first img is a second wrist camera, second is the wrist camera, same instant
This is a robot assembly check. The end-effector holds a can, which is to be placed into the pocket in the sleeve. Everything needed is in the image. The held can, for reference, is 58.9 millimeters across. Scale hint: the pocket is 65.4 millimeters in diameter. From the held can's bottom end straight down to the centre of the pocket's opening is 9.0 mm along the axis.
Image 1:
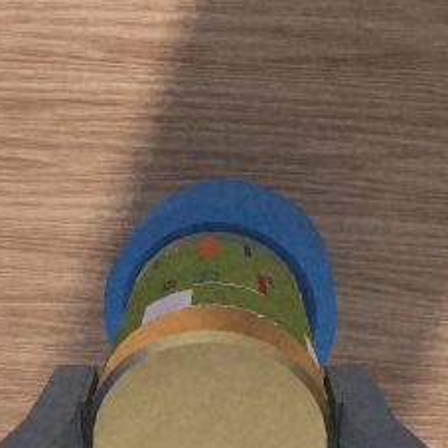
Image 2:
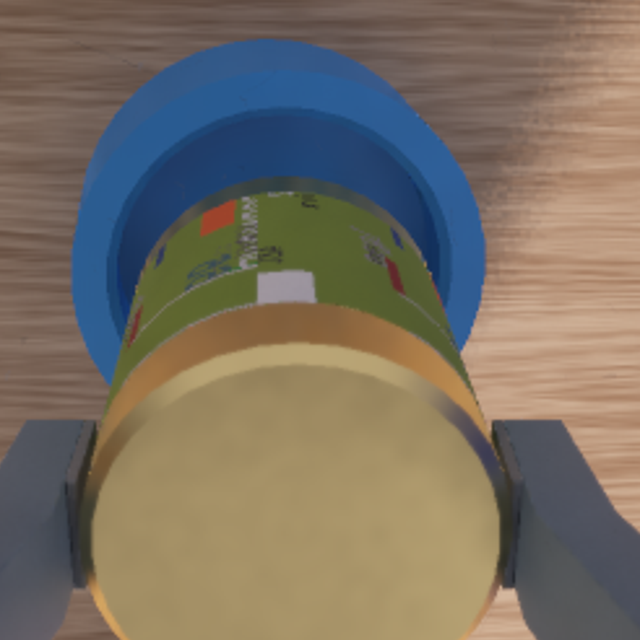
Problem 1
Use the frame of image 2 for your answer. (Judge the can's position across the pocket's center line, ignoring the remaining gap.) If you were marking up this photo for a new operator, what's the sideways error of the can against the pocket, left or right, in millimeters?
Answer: Left, 1.4 mm
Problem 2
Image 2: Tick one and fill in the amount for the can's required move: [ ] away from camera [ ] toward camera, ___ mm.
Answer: Toward camera, 4.8 mm
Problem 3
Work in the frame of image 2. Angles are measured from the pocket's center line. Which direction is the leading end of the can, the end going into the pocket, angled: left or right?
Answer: right
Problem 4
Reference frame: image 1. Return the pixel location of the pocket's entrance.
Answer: (218, 318)
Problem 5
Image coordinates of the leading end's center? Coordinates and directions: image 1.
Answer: (216, 314)
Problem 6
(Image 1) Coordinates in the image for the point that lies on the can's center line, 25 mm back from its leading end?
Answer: (214, 345)
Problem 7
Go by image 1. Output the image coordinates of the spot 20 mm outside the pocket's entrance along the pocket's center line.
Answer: (212, 341)
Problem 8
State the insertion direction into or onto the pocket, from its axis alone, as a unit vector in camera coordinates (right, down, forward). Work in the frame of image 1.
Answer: [0.11, -0.41, 0.90]
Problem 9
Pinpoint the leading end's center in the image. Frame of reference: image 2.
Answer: (285, 319)
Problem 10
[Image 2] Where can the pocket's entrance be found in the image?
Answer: (281, 280)
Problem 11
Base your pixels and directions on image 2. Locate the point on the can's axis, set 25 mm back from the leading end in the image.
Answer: (288, 372)
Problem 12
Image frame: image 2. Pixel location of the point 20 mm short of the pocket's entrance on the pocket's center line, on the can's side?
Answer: (292, 316)
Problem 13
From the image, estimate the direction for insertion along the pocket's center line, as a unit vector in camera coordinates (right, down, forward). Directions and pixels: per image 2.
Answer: [-0.11, -0.42, 0.90]
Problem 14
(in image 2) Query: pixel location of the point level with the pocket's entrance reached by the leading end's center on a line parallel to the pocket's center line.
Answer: (280, 303)
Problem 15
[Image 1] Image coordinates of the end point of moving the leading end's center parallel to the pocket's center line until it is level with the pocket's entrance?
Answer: (218, 304)
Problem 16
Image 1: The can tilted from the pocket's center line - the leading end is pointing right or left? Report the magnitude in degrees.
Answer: 5° left
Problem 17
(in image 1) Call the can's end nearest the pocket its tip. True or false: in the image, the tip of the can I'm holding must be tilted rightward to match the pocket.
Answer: True
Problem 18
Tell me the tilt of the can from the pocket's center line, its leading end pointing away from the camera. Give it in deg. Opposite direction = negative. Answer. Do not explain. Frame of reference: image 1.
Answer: 1
